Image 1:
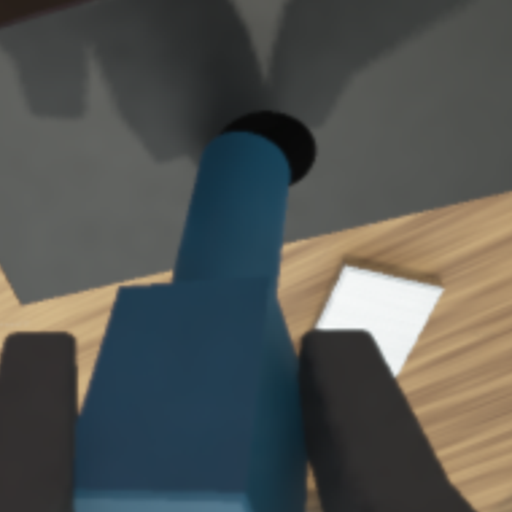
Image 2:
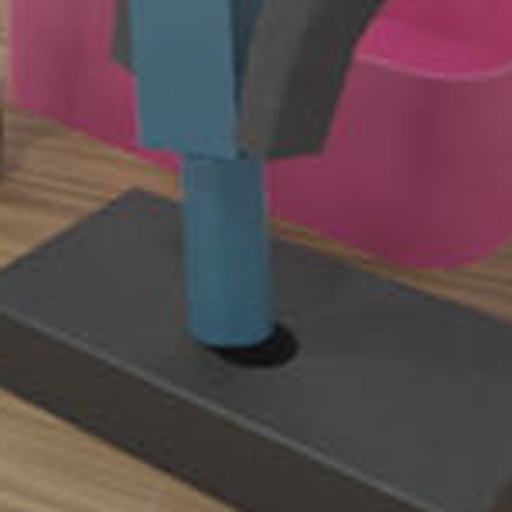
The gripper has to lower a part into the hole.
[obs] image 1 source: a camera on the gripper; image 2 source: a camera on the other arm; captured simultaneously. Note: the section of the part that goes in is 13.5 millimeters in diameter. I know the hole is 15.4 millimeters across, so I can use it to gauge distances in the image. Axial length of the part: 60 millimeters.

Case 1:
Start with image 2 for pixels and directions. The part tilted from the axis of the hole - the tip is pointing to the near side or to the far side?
Near side
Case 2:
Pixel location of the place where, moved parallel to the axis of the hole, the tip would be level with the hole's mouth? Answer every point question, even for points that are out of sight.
x=230, y=336
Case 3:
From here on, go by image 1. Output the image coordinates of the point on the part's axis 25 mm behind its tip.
x=223, y=292
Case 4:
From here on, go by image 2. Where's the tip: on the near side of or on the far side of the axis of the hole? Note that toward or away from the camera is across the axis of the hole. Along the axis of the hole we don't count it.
Far side
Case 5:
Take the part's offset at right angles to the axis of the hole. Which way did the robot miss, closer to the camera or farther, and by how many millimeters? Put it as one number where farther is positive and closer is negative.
+1.0 mm
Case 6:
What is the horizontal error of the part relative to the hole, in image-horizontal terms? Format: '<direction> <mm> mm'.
left 3.7 mm
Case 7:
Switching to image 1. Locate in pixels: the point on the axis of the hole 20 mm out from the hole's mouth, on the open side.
x=282, y=250
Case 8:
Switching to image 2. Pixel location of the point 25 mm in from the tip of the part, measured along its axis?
x=223, y=185
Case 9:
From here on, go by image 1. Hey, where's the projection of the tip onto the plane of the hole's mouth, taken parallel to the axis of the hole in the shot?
x=243, y=162
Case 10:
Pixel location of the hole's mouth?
x=265, y=152
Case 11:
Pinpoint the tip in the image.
x=244, y=169
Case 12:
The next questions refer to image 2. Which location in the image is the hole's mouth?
x=252, y=341
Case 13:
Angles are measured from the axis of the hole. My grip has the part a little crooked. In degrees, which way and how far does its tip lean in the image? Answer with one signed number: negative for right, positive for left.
-7°
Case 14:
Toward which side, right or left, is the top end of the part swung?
left
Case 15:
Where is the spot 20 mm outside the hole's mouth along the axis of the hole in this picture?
x=260, y=236
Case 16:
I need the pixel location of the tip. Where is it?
x=231, y=328
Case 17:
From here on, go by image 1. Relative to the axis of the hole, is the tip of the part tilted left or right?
Right
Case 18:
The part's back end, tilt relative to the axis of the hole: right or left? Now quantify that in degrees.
11° left
